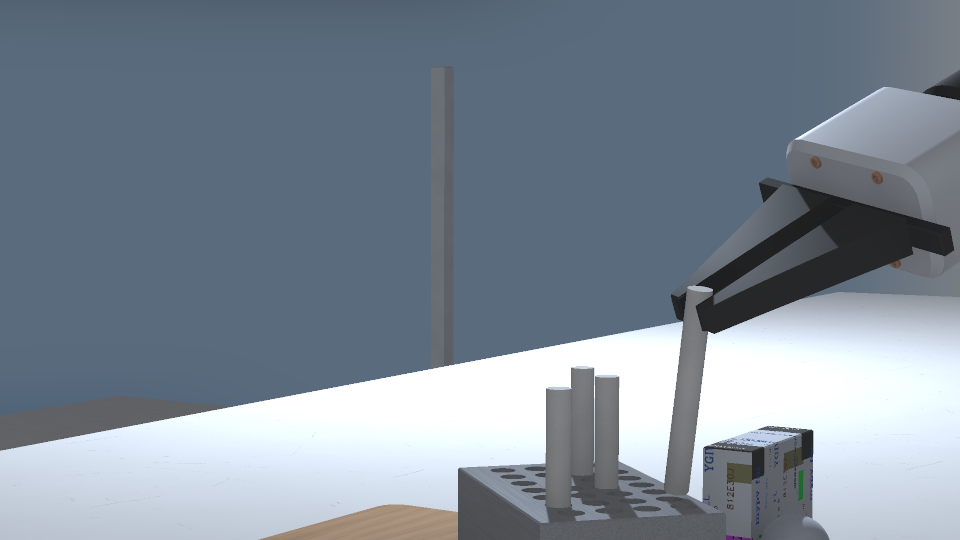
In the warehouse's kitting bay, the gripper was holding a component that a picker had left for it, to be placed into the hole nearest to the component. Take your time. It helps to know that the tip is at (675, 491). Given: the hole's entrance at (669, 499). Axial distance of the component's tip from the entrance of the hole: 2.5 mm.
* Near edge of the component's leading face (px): (675, 495)
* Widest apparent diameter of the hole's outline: 28 px
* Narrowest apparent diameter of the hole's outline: 5 px
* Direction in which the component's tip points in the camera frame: [-0.09, 0.97, 0.22]
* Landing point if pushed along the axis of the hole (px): (675, 498)
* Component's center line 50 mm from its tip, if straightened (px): (677, 363)
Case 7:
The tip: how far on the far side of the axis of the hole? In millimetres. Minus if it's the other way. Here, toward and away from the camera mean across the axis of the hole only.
2.4
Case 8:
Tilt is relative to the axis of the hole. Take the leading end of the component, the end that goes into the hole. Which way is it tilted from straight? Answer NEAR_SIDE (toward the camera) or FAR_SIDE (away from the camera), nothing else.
FAR_SIDE
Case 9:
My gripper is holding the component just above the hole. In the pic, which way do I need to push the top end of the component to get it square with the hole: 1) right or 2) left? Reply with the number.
2
